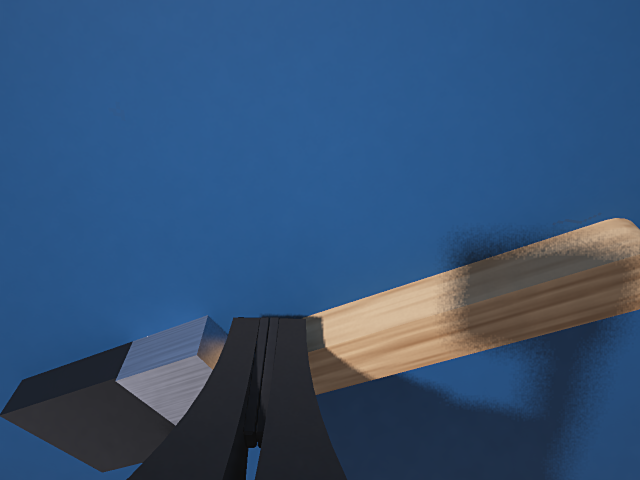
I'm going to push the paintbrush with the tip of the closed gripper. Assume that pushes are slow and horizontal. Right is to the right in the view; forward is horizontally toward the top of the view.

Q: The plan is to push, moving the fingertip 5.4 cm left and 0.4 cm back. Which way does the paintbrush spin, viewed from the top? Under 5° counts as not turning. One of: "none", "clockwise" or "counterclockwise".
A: none

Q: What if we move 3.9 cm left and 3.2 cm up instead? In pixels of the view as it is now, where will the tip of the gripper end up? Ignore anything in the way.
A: (47, 455)

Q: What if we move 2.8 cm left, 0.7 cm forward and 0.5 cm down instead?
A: (157, 289)

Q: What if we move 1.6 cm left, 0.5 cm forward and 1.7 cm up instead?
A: (184, 370)
